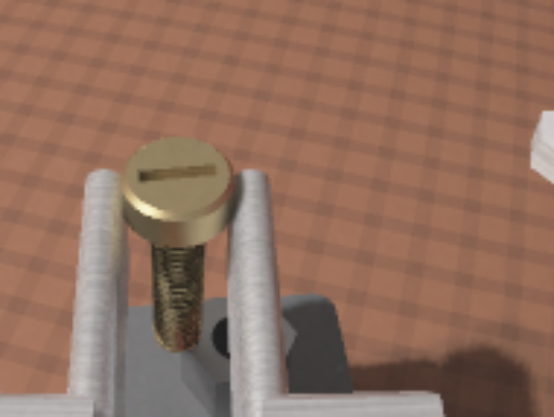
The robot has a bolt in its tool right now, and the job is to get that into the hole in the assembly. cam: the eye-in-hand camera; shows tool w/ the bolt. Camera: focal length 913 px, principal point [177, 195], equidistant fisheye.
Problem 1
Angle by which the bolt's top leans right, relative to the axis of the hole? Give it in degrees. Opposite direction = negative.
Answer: 0
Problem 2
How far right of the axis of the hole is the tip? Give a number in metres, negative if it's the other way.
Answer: -0.0076
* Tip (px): [177, 333]
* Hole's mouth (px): [239, 337]
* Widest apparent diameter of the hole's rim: 56 px
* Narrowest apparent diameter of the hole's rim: 47 px
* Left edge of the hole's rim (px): [211, 336]
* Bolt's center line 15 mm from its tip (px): [177, 257]
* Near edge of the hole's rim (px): [239, 361]
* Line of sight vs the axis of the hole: 34°
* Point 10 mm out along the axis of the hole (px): [244, 289]
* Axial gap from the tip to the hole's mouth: 0.0011 m
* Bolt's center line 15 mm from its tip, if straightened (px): [177, 257]
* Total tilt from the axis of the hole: 0°
